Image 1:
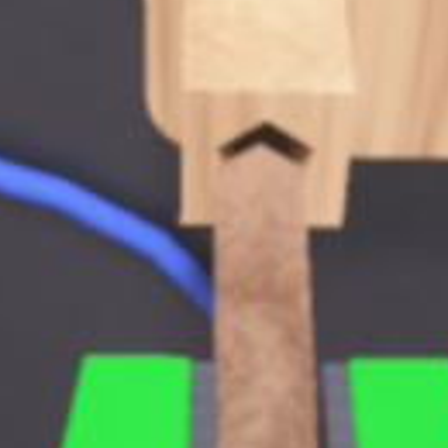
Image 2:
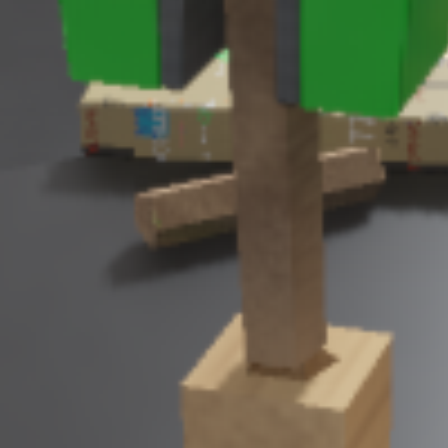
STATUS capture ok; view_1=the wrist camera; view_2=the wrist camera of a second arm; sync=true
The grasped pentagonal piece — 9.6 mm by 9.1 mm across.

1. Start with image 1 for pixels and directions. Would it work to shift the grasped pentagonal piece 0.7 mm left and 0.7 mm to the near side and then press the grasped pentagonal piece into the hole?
Not yet. That move goes the wrong way. Swing the grasped pentagonal piece's back end 6 degrees to the near side, pivoting on its tip. Shift the grasped pentagonal piece 0.7 mm right and 0.7 mm to the near side. Then push it straight in.
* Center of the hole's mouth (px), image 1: (264, 160)
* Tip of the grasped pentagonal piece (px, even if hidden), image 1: (258, 173)
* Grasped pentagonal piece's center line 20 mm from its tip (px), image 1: (262, 313)
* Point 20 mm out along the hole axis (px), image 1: (269, 284)
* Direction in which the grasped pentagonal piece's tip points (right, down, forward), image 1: [0.01, -0.73, 0.68]
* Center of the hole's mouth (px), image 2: (289, 359)
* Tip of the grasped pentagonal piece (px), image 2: (281, 350)
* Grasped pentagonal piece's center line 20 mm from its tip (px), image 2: (274, 188)
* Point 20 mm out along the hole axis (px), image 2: (288, 191)
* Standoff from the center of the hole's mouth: 1.4 mm
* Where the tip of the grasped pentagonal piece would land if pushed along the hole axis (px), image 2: (281, 361)
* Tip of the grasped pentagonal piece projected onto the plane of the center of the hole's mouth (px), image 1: (258, 165)
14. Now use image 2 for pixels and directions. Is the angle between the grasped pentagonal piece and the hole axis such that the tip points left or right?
Right
